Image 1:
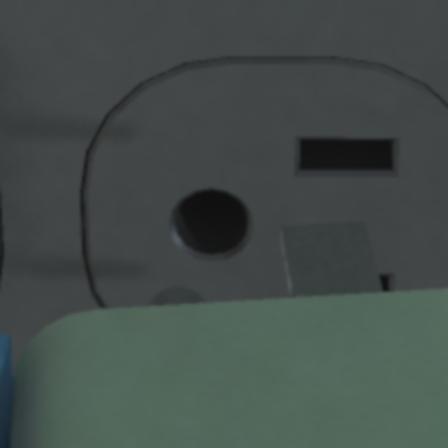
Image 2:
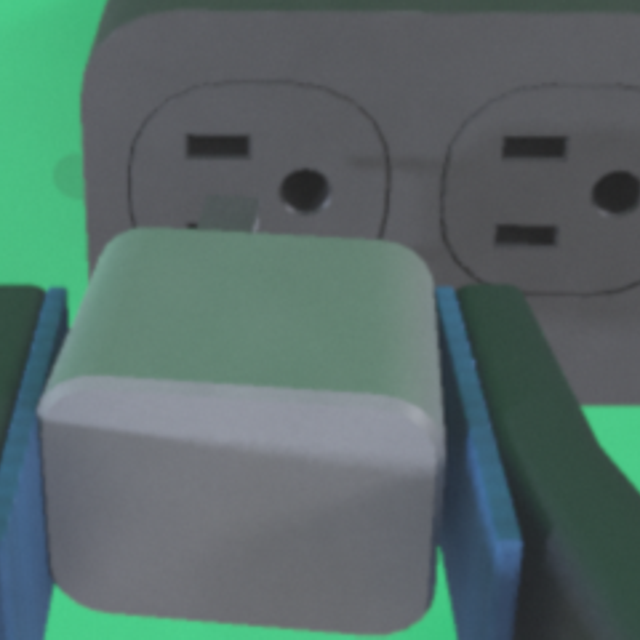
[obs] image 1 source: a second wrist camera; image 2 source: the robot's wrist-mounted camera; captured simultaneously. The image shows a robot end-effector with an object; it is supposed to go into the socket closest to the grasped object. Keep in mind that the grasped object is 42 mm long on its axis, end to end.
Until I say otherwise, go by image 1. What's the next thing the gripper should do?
Swing the object's tail end 6° to the left, pivoting on its leading end. Move the object 2.1 mm to the right and 0.6 mm further from the camera. Then slide it straight in.
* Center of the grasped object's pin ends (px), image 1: (254, 305)
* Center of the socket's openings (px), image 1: (282, 225)
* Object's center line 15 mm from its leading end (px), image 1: (272, 432)
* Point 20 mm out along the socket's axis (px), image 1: (281, 371)
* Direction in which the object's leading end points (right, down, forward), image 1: [-0.10, -0.37, 0.92]
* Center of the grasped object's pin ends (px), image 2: (277, 250)
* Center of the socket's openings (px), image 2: (259, 192)
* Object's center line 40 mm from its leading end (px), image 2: (239, 497)
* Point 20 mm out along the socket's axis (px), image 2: (260, 282)
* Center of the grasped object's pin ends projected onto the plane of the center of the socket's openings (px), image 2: (275, 196)
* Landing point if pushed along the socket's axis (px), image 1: (257, 219)

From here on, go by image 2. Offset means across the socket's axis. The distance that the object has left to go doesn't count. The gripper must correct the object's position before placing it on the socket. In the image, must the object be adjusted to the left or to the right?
To the left

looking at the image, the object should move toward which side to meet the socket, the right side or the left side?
the left side
